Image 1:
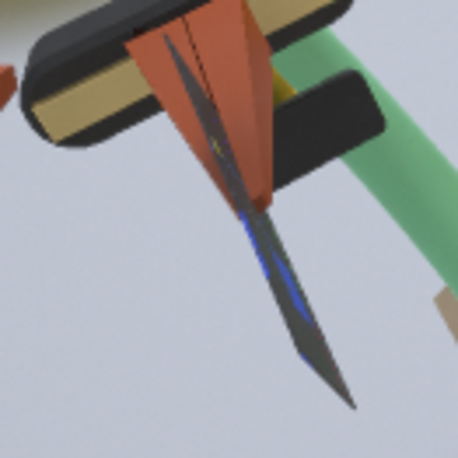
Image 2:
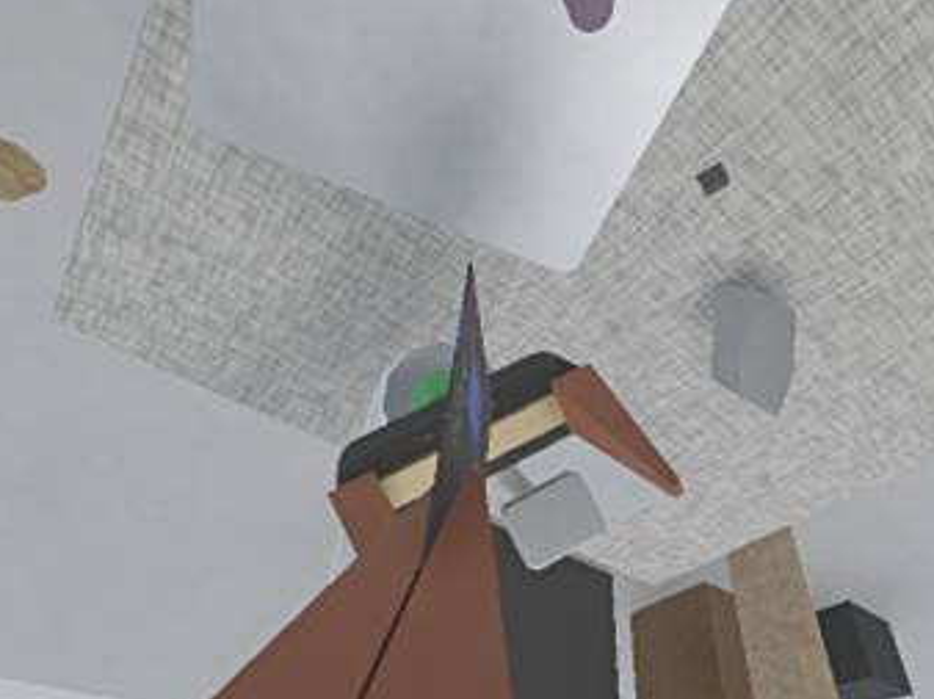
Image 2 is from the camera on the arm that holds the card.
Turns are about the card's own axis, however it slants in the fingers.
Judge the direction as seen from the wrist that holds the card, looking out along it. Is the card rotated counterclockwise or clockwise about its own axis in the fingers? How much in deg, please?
counterclockwise, 0.3°
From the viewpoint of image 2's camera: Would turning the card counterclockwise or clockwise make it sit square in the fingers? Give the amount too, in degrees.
clockwise, 0.3°
